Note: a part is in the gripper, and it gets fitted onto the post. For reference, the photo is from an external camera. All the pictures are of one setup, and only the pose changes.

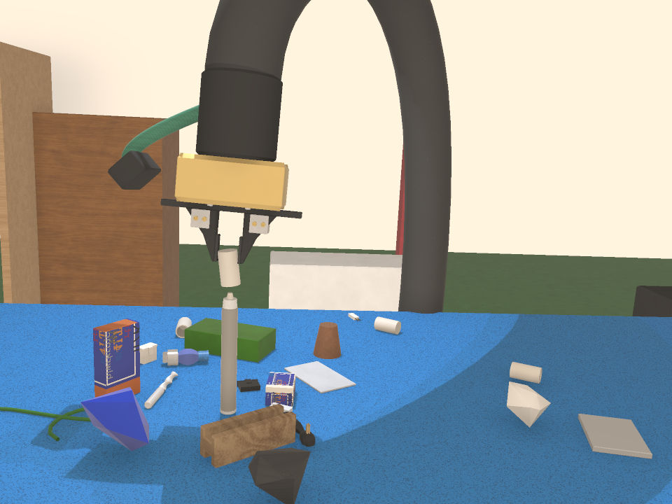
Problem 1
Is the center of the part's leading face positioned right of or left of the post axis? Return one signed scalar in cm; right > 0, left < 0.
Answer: +0.1

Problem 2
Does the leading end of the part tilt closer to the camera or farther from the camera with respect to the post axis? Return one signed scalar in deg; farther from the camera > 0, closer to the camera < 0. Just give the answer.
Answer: -1.3
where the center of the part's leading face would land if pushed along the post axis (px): (230, 291)

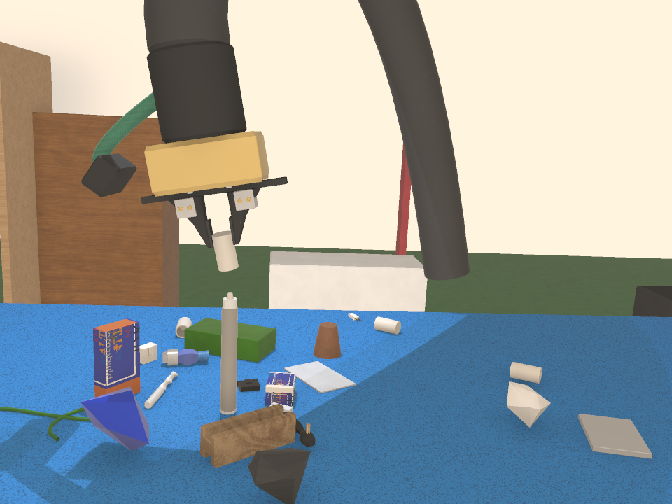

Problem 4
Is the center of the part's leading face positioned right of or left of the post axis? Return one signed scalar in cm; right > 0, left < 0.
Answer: -0.2

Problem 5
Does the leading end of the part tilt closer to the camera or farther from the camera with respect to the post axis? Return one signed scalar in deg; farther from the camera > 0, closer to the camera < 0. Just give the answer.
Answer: +3.2
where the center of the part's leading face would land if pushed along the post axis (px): (228, 296)

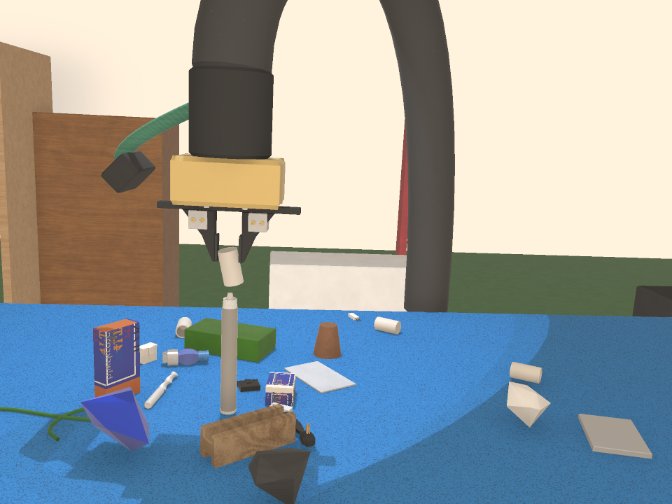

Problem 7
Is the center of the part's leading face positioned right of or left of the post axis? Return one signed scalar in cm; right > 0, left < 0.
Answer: +0.3

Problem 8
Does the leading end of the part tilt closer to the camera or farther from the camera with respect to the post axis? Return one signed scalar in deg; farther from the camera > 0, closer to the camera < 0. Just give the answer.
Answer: +2.9
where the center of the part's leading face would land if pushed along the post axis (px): (233, 292)

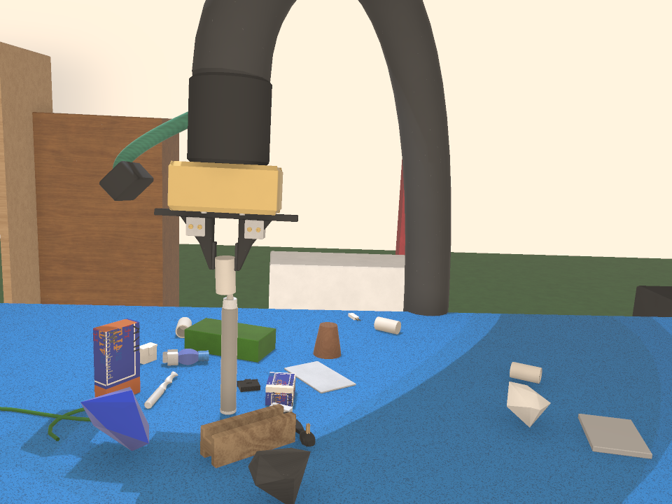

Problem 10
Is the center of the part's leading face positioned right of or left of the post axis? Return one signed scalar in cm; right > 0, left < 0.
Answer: -0.4

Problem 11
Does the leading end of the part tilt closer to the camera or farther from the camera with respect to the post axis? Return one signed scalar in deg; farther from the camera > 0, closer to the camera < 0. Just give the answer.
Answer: +1.3
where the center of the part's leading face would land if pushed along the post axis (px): (225, 294)

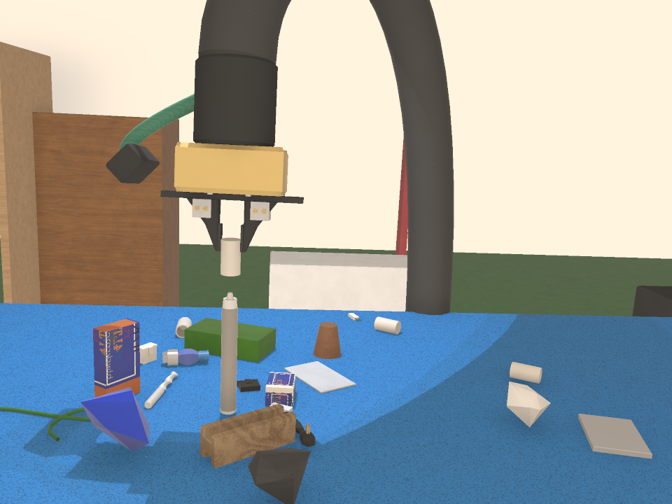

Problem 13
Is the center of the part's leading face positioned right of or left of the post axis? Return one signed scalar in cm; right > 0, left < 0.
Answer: 0.0

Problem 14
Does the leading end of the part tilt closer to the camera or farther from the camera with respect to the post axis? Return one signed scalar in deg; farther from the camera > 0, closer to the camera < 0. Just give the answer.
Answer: 0.0
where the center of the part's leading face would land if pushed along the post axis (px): (230, 292)

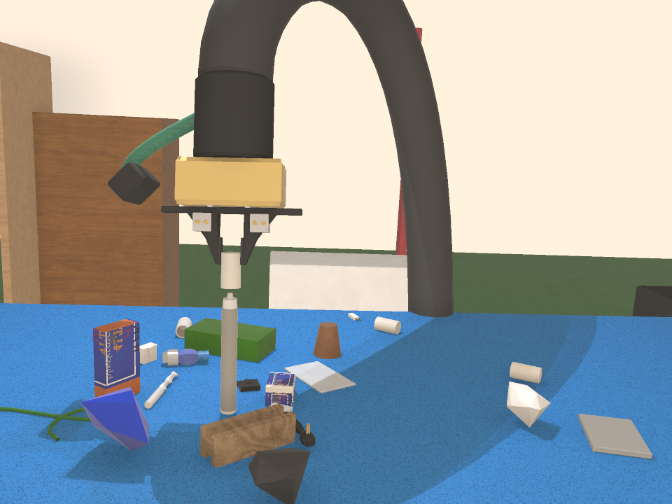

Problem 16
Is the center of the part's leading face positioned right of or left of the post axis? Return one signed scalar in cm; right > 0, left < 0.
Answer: +0.1

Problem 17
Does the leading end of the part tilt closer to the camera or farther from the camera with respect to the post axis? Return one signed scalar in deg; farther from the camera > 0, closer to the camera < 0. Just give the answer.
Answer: -6.5
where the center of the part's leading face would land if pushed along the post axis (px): (230, 293)
